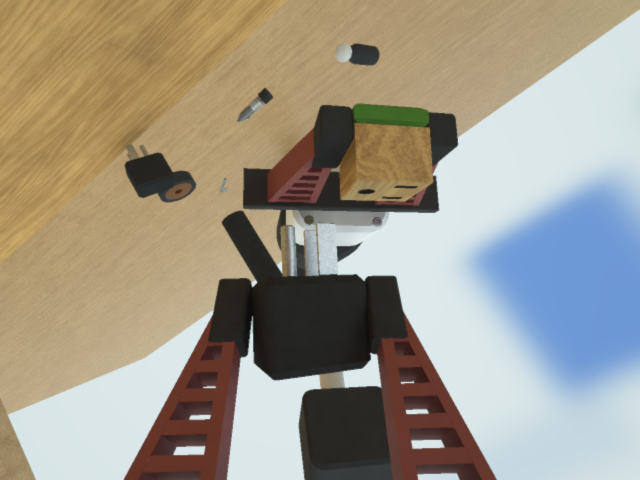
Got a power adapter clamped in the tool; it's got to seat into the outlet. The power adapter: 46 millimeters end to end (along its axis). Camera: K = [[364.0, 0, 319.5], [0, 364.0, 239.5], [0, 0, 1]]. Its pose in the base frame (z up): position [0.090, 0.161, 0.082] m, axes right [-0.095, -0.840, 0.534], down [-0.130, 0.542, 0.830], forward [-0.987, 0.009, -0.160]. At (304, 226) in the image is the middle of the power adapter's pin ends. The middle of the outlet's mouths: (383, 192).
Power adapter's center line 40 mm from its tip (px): (310, 348)
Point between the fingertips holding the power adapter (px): (308, 286)
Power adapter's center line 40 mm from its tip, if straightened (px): (306, 348)
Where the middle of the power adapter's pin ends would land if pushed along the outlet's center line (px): (304, 197)

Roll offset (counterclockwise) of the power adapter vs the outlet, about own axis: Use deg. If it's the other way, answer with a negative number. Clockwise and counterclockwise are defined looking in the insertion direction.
-11

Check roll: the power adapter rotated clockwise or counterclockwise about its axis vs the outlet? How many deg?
Clockwise, 11°

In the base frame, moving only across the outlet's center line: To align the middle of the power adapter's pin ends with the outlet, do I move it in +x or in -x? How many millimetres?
+x, 1.7 mm

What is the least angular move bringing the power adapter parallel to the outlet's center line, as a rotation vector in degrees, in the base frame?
[-2, 1, 0]

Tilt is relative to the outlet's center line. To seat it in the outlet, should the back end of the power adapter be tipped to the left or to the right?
left

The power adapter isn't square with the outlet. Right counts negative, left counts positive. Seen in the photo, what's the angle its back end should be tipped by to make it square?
2°

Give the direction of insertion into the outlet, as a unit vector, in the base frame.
[-0.02, -0.52, -0.86]

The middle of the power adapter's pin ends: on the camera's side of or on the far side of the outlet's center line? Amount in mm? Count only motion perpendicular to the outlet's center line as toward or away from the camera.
Far side, 2.4 mm

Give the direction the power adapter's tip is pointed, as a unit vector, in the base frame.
[-0.01, -0.49, -0.87]
